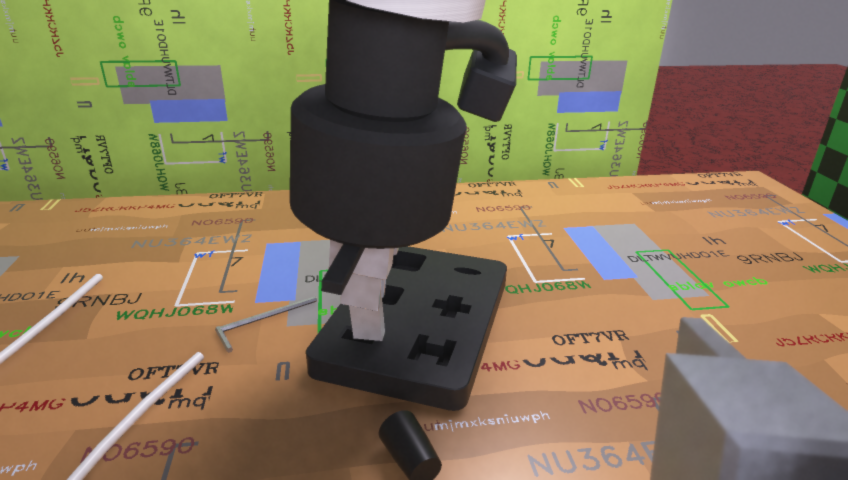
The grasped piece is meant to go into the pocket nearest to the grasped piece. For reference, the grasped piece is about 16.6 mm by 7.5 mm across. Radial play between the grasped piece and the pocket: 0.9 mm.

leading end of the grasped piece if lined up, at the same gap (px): (358, 333)
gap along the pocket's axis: 0.8 mm
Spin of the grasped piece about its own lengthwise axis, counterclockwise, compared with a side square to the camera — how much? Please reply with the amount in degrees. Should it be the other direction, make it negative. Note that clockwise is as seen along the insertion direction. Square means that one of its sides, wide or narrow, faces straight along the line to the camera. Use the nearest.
-18
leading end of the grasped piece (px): (369, 335)
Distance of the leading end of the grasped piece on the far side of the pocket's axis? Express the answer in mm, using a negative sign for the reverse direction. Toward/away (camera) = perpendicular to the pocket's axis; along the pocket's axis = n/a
-2.2
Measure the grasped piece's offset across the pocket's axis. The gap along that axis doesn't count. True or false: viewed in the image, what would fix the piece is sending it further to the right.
False
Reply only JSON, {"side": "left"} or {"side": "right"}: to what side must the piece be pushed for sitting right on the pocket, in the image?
{"side": "left"}
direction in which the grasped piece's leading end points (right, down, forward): [0.03, 0.82, 0.57]
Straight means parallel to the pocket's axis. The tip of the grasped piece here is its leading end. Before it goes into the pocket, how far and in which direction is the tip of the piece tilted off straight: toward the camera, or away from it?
6° away from the camera
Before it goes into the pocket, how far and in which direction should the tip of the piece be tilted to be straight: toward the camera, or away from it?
6° toward the camera
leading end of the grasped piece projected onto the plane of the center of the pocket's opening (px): (369, 336)
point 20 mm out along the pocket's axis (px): (357, 305)
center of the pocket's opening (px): (358, 334)
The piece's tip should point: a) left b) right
a
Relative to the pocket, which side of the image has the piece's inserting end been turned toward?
Right
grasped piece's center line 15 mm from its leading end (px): (367, 315)
